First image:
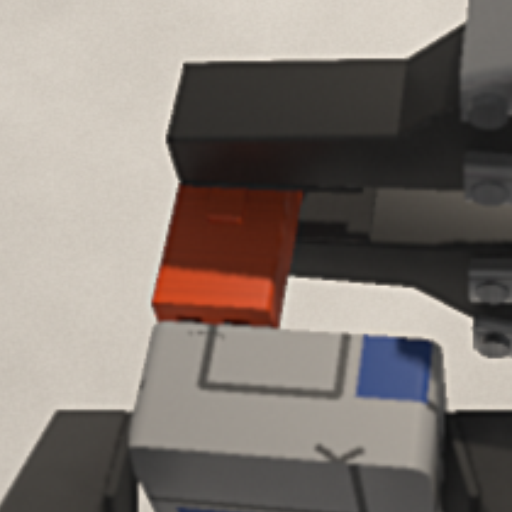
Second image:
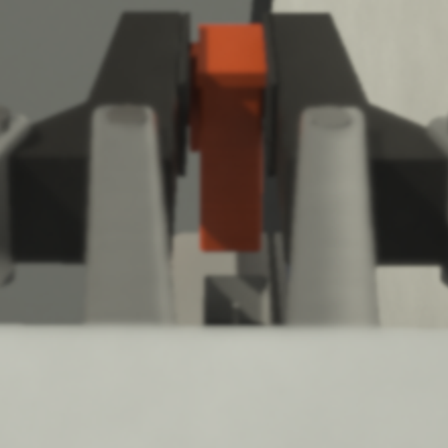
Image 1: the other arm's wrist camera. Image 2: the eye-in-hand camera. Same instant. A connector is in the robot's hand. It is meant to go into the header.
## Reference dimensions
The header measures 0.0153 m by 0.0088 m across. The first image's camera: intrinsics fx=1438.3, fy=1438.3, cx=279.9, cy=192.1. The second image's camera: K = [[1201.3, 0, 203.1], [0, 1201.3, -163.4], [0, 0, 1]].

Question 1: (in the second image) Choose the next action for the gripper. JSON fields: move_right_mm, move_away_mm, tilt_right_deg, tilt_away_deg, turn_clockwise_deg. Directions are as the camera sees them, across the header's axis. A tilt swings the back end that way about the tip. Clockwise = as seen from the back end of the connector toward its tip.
{"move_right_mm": 0.9, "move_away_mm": -12.6, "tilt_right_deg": 0, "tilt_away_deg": 0, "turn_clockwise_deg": 0}
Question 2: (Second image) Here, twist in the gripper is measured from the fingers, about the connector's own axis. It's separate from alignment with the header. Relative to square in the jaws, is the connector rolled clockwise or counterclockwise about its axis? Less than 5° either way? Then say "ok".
ok
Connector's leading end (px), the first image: x=214, y=324
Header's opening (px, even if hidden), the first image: x=309, y=368
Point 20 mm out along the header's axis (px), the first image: x=330, y=231
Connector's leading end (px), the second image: x=229, y=224
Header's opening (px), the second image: x=236, y=308
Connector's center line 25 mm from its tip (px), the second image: x=230, y=59
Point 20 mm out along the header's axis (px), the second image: x=236, y=170
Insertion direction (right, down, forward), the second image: [0.00, 0.97, 0.23]
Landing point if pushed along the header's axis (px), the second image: x=229, y=254
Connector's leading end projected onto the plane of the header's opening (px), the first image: x=207, y=359
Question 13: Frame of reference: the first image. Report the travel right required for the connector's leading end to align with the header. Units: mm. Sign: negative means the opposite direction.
+12.5
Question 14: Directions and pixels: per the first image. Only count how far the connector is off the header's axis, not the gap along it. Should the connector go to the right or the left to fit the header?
It should go to the right.
